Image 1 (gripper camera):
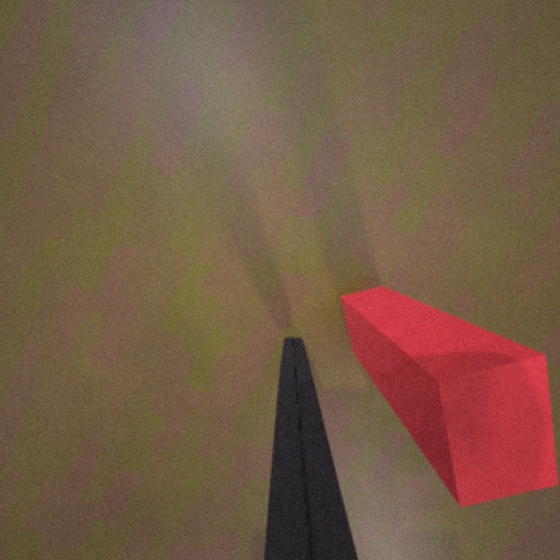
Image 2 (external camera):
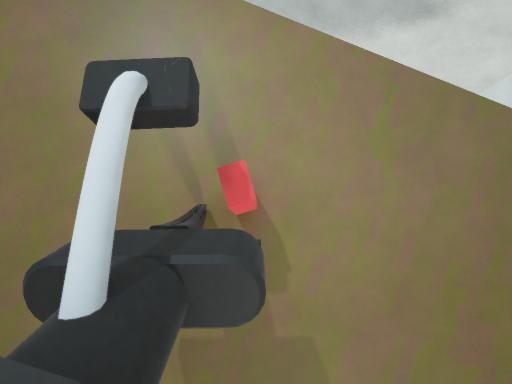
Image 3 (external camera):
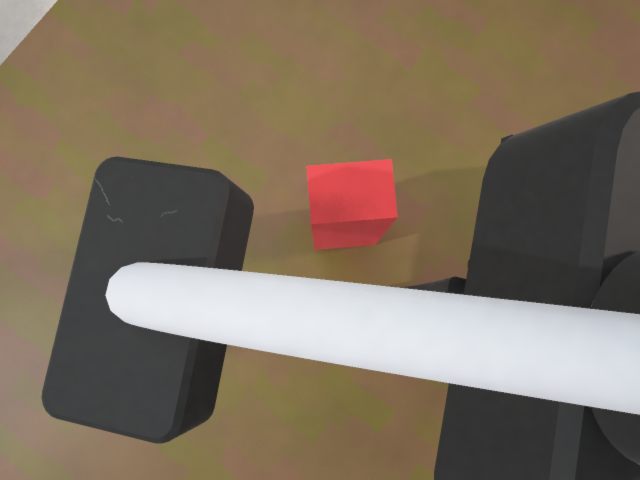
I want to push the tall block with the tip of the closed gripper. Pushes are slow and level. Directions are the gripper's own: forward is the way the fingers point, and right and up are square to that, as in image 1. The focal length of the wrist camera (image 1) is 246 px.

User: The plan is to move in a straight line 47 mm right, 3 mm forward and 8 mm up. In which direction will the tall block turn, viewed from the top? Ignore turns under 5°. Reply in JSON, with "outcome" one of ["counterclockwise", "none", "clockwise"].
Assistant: {"outcome": "counterclockwise"}
